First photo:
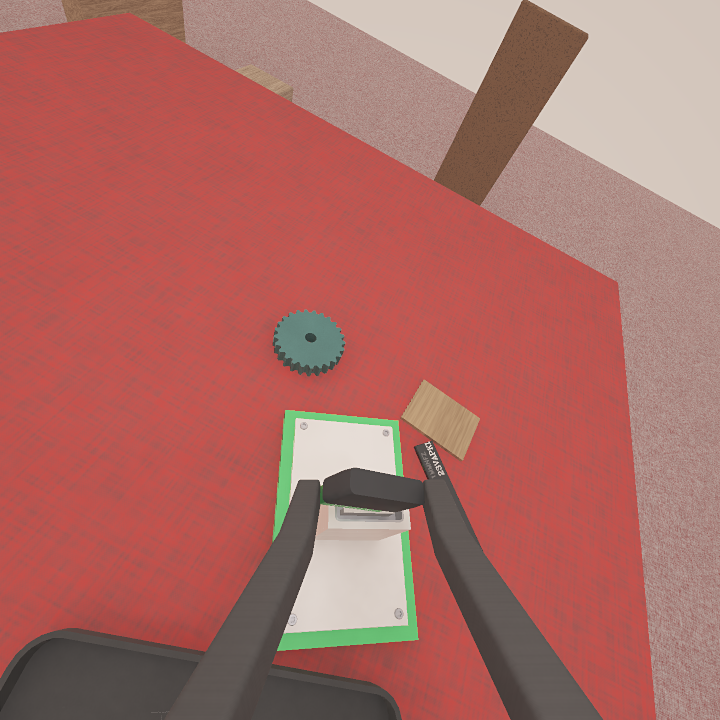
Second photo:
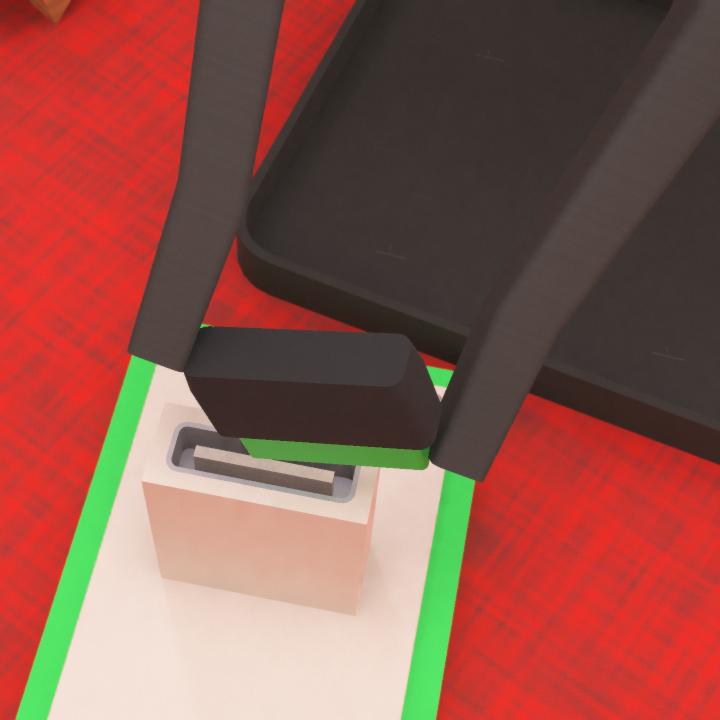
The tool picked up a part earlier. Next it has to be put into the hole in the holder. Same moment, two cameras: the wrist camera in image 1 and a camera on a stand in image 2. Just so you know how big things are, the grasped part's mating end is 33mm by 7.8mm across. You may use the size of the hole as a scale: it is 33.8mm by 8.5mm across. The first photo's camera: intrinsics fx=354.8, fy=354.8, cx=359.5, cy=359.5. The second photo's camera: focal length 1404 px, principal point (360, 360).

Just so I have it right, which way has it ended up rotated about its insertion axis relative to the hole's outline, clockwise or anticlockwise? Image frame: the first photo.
Clockwise

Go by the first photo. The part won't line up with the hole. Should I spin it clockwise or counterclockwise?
Spin it 2° counterclockwise.

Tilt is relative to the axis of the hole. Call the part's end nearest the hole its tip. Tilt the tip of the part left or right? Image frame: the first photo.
Right

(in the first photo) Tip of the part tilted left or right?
Left

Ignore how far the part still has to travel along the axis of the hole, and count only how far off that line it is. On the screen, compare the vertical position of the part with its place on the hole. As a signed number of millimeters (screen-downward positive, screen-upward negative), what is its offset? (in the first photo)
-1.2 mm

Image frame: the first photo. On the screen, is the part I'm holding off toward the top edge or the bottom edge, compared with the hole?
top

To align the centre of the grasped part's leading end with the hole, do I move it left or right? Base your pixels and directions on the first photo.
right

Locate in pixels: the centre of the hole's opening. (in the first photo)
(370, 510)

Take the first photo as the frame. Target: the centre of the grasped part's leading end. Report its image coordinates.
(350, 499)

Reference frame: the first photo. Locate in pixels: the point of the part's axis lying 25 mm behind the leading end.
(384, 488)

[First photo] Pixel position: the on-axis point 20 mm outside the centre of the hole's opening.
(384, 502)

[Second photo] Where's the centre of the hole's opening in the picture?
(263, 462)

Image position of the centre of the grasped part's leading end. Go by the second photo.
(341, 445)

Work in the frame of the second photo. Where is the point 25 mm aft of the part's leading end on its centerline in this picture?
(300, 367)

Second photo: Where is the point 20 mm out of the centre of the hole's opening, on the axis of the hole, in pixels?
(262, 410)

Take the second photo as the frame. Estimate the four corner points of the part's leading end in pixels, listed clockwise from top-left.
(260, 420), (436, 431), (427, 471), (249, 458)

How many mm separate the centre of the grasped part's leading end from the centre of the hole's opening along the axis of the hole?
15.8 mm

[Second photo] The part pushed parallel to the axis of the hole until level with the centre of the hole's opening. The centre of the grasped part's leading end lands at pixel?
(338, 484)

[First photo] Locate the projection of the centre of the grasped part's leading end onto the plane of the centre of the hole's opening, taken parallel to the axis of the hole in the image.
(341, 506)

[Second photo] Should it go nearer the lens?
No

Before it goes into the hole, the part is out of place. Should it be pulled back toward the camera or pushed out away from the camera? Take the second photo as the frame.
Pushed out
